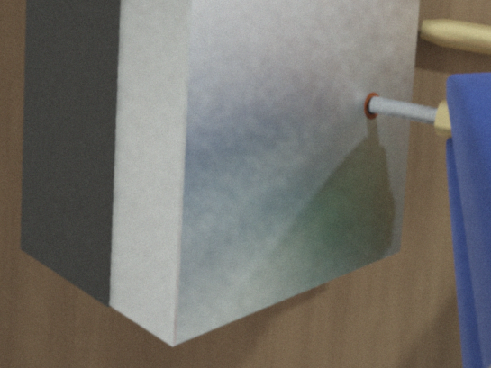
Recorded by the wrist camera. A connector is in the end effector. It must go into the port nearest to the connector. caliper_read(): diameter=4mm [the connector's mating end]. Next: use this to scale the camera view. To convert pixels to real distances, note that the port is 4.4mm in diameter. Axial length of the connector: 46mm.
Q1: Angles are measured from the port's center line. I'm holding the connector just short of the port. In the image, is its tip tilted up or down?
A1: Up

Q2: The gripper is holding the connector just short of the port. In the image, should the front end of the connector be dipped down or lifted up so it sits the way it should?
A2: down

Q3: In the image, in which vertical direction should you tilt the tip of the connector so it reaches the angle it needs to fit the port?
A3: Down

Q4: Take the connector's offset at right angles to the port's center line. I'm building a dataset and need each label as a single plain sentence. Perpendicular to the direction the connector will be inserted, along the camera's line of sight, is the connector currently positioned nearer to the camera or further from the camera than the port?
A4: It is positioned nearer to the camera.

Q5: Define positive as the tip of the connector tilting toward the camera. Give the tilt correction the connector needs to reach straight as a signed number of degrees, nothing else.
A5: -12

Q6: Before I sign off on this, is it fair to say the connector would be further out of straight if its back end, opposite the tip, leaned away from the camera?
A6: Yes

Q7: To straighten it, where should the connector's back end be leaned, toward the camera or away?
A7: It should be leaned toward the camera.
